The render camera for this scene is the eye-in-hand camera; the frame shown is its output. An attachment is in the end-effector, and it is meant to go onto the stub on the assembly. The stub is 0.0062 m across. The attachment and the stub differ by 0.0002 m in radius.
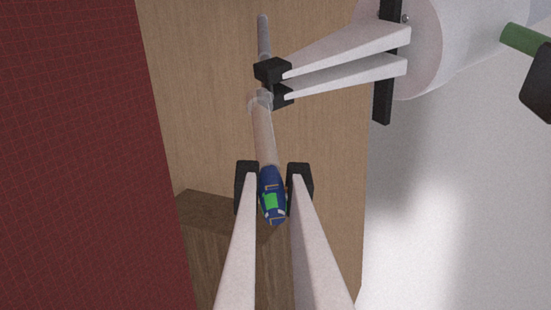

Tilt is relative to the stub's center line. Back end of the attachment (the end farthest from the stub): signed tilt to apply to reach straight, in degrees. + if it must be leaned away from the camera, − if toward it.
-9°
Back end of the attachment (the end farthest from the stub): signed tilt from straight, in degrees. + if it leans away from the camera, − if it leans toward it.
9°
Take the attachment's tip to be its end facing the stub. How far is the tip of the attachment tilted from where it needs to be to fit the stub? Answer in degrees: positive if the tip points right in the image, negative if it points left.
-3°
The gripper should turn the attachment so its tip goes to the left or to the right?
So the tip goes to the right.
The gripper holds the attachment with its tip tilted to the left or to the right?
The tip is tilted to the left.
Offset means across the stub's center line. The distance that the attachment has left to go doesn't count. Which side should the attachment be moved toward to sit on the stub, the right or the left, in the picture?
right
